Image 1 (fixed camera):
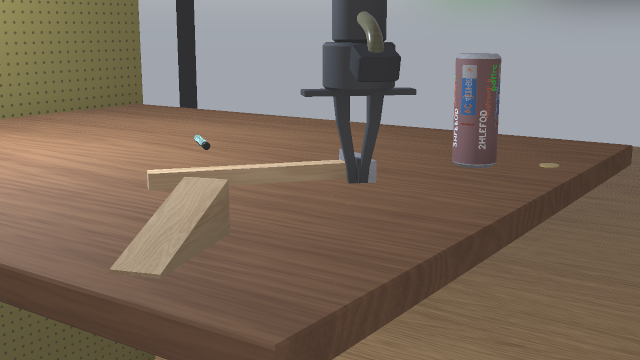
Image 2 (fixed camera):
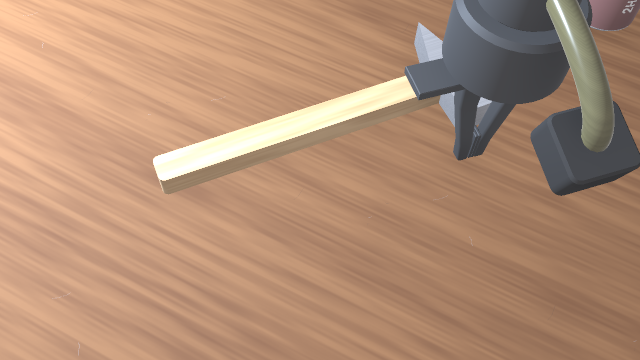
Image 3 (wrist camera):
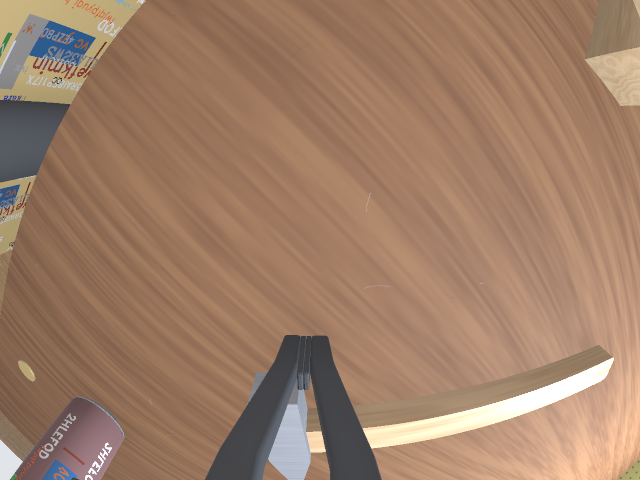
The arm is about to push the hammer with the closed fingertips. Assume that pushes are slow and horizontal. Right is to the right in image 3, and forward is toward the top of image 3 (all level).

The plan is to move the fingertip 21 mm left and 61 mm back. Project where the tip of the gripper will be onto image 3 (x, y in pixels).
[273, 424]

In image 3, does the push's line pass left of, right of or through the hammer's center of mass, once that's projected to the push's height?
Left of it

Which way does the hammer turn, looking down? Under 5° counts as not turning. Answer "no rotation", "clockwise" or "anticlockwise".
anticlockwise
